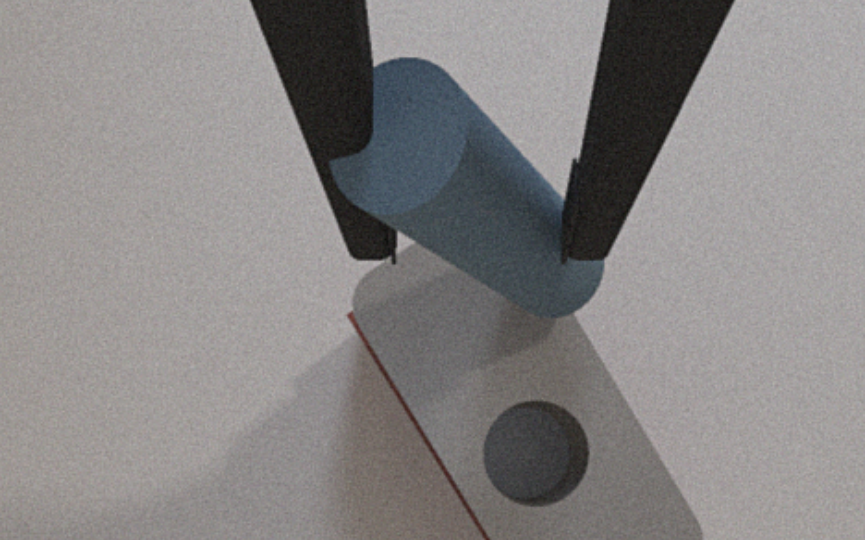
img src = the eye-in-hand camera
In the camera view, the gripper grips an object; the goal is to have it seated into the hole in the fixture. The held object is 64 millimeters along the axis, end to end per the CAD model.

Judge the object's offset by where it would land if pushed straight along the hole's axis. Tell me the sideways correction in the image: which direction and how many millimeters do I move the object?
Left, 2.6 mm
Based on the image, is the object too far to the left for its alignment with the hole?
No
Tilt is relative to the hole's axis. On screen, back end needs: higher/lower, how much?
Lower, 4°
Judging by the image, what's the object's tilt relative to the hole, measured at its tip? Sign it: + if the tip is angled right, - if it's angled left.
23°
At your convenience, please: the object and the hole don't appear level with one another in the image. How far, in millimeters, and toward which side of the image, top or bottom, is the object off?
Toward the top, 33.3 mm
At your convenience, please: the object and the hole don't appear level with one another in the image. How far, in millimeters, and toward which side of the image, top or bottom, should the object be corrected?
Toward the bottom, 33.3 mm
